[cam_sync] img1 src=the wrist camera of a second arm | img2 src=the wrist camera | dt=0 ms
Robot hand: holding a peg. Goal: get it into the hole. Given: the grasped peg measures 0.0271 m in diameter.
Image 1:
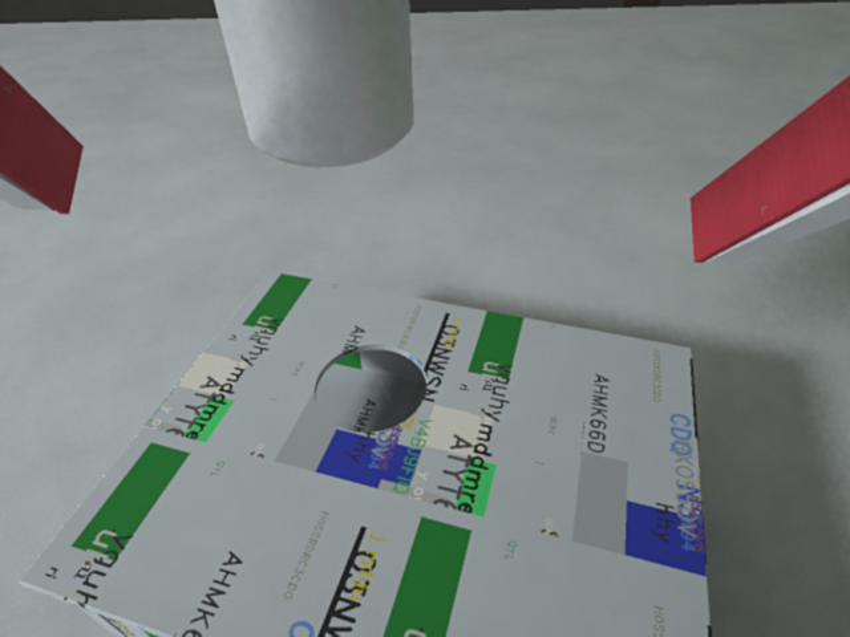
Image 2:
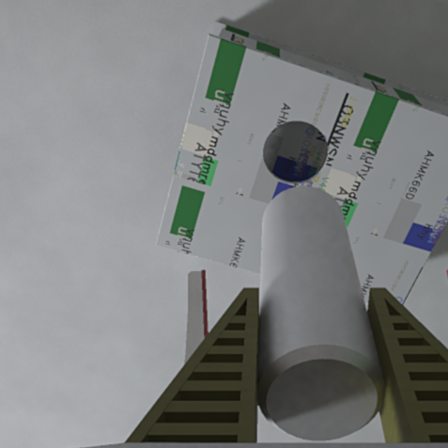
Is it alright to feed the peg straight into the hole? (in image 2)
Yes. It's lined up and straight, so push it straight in.
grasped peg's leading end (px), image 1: (334, 133)
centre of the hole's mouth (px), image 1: (370, 385)
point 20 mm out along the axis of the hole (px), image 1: (362, 329)
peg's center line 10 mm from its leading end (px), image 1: (325, 72)
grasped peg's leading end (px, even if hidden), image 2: (302, 221)
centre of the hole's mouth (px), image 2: (295, 153)
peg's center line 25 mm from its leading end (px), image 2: (306, 259)
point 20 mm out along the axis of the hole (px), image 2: (297, 170)
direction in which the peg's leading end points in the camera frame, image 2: [0.00, -0.52, 0.86]
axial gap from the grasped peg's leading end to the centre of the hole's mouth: 66.4 mm
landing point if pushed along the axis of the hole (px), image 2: (295, 153)
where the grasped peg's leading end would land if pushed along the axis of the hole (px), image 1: (370, 385)
